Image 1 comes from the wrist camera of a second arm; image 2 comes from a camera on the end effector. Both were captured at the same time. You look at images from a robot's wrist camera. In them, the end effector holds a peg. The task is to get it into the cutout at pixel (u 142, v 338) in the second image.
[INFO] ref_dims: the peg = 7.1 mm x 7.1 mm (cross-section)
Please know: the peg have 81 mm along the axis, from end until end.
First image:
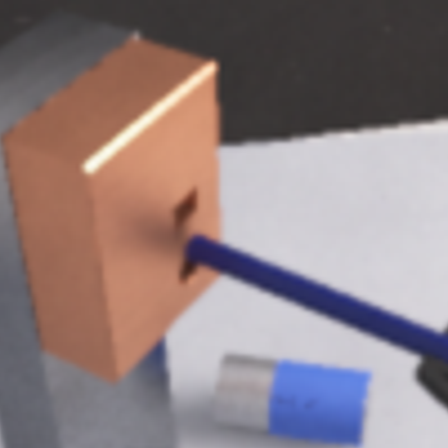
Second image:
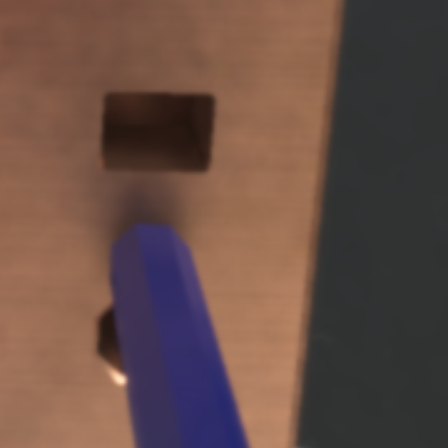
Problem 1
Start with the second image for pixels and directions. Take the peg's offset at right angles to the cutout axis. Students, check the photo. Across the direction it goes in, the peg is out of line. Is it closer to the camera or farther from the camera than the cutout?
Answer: Closer
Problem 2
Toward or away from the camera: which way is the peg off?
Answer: Toward the camera
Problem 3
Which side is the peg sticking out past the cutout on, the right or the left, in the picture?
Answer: right
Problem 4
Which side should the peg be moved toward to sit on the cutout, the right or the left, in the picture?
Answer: left
